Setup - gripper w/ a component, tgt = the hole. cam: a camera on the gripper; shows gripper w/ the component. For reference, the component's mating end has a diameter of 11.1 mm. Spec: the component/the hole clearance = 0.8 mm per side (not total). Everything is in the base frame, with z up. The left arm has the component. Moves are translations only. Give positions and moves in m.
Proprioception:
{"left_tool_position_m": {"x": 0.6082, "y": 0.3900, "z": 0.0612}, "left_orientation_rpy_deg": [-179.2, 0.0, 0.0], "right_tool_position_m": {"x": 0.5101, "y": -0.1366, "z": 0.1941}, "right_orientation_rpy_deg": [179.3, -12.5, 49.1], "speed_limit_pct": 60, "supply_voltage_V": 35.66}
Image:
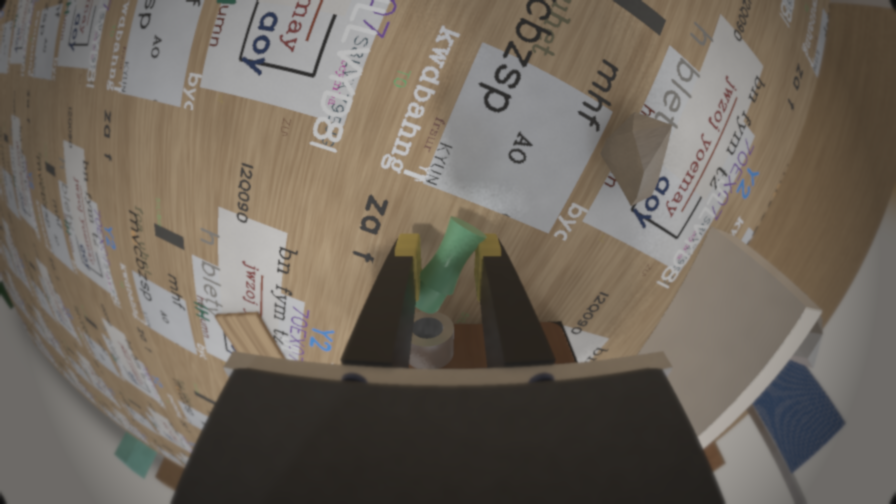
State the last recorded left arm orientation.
[-179.2, 0.0, 0.0]
